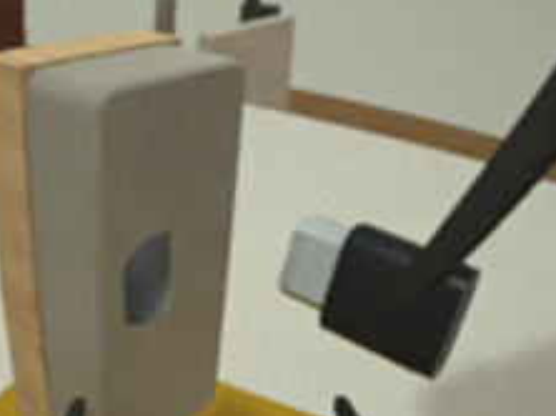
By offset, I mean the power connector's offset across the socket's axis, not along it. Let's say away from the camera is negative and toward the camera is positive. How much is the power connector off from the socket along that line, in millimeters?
-39.5 mm

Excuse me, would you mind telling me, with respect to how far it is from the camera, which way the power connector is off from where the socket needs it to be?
Too far from the camera

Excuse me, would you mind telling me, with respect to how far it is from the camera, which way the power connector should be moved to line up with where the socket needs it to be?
Nearer the camera

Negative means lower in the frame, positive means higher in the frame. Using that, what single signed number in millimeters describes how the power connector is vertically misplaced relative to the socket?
+21.3 mm

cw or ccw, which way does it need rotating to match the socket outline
ccw

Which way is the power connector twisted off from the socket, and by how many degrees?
Clockwise, 18.4°
